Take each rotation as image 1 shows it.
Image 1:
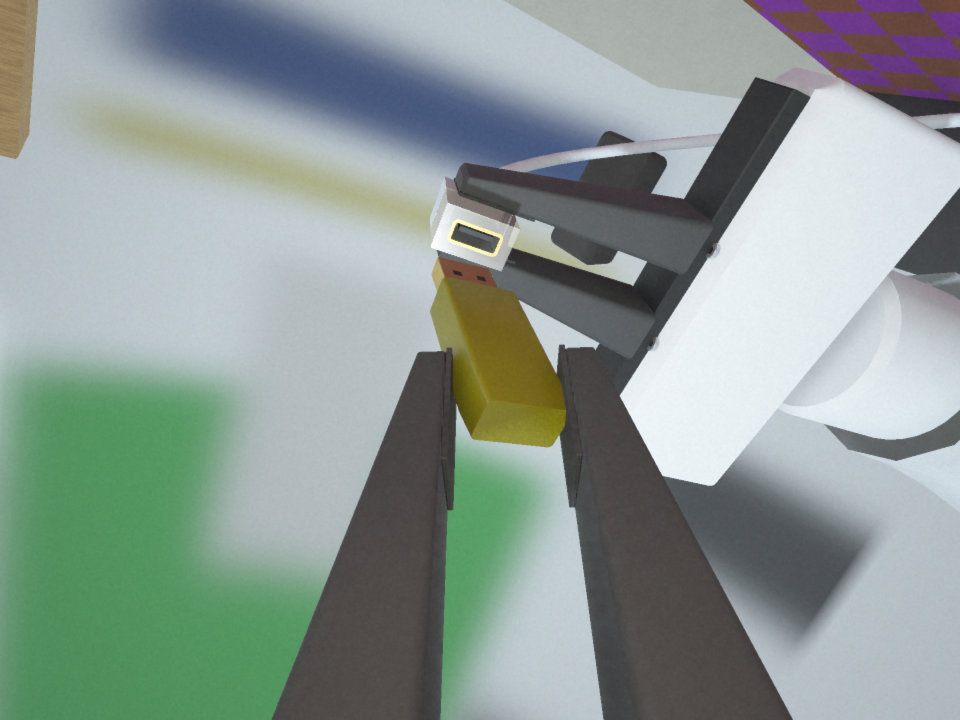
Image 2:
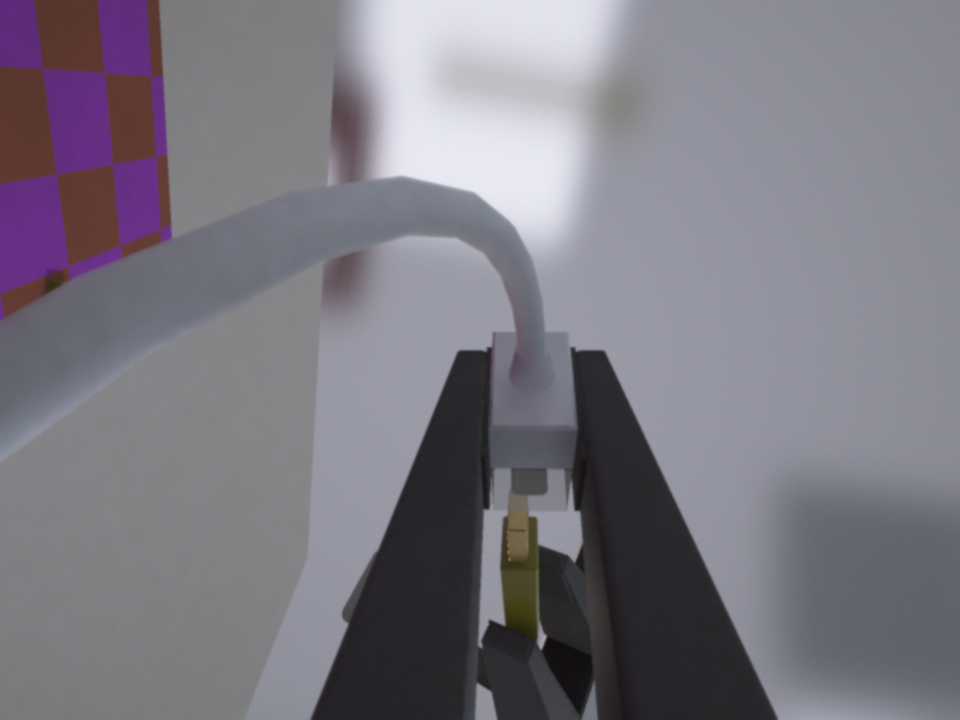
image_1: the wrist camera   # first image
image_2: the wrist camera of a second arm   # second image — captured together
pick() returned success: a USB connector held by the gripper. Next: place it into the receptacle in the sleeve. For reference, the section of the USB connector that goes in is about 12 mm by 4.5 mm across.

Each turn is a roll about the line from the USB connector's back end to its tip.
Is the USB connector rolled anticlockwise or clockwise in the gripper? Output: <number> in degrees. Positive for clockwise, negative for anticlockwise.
23.4
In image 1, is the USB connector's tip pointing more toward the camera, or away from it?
Away
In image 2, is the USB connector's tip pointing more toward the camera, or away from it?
Toward
